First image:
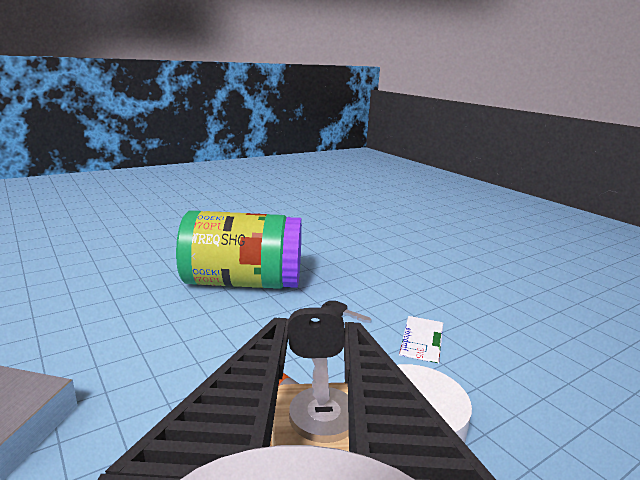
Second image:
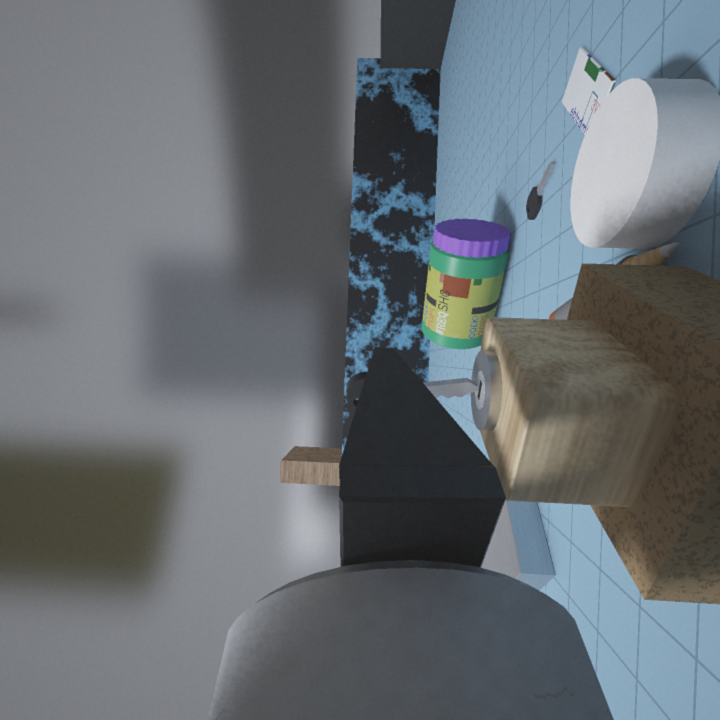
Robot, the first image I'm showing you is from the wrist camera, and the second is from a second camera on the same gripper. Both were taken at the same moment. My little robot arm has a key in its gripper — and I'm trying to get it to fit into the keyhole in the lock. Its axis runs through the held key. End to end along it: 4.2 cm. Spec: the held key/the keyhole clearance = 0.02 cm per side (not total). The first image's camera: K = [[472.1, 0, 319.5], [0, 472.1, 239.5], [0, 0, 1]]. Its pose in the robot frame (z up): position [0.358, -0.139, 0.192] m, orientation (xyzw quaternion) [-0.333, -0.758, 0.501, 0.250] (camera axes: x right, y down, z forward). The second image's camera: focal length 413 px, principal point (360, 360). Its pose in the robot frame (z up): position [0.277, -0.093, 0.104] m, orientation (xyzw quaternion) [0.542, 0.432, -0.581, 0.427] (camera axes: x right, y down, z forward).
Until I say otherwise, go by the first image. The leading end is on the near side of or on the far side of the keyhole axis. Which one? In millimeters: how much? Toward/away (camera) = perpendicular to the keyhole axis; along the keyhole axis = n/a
far side, 3.0 mm
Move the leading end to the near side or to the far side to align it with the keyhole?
near side
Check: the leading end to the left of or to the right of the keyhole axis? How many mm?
left, 1.0 mm
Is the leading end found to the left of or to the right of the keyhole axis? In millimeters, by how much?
left, 1.0 mm
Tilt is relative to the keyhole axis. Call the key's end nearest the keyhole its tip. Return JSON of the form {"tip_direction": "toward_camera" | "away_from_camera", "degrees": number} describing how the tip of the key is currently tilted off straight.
{"tip_direction": "away_from_camera", "degrees": 6}
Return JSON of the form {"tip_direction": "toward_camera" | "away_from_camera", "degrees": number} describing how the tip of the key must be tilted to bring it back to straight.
{"tip_direction": "toward_camera", "degrees": 6}
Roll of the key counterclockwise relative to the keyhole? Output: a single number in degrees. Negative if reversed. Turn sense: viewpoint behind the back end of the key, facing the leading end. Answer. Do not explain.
-8
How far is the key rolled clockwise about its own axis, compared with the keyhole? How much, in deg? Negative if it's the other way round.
8
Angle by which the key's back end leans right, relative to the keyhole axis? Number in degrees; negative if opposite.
-6
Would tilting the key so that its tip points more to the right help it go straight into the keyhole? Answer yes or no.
no
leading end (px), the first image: (321, 402)
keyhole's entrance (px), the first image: (323, 409)
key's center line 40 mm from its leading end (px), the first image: (314, 315)
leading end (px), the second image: (476, 386)
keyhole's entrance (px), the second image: (479, 390)
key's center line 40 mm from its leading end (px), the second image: (353, 399)
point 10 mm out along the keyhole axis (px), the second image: (447, 388)
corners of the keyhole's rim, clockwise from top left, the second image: (480, 379), (482, 383), (479, 400), (477, 396)
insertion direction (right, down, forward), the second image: [1.00, 0.04, -0.04]
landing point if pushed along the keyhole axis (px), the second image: (477, 386)
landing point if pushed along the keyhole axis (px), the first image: (321, 403)
